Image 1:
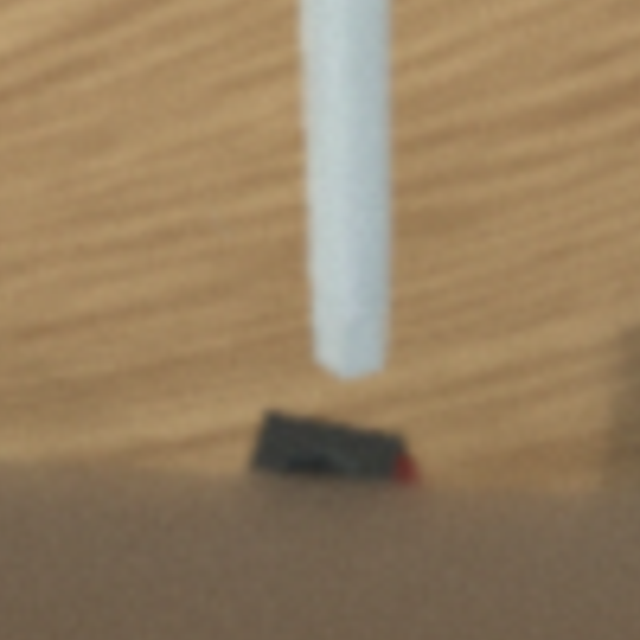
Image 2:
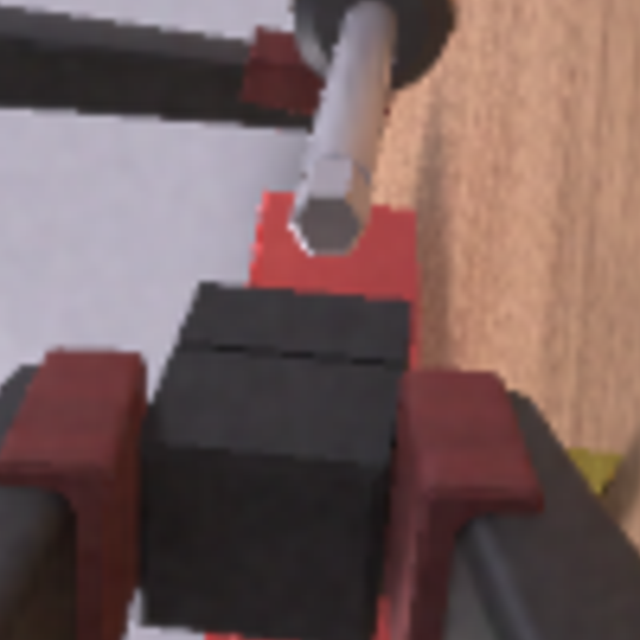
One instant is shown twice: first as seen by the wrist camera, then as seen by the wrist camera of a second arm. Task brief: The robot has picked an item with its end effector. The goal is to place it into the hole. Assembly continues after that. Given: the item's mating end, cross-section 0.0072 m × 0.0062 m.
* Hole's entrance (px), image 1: (318, 476)
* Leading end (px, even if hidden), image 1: (353, 353)
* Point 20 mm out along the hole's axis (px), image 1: (333, 369)
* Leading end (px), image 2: (328, 225)
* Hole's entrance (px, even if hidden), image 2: (303, 378)
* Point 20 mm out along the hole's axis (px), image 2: (333, 266)
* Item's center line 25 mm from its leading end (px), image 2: (345, 145)
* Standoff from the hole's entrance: 25 mm
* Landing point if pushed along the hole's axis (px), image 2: (290, 356)
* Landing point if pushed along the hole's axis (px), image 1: (332, 487)

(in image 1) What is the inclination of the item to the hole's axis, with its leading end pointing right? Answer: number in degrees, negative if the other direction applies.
5

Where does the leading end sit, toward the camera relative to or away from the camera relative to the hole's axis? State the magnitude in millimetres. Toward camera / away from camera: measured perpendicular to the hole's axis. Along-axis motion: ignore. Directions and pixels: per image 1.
1 mm toward

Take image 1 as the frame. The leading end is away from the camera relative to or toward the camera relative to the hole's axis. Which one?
Toward

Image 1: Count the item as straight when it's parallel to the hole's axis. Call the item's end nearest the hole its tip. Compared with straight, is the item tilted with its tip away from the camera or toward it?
It's tilted with its tip away from the camera.

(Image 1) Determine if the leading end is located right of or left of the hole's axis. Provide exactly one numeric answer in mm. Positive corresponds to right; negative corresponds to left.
2

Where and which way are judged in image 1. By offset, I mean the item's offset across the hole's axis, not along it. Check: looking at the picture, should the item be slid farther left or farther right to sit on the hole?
Farther left

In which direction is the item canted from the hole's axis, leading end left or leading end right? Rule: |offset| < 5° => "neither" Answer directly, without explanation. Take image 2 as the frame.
neither

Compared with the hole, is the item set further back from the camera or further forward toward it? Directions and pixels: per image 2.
Further forward
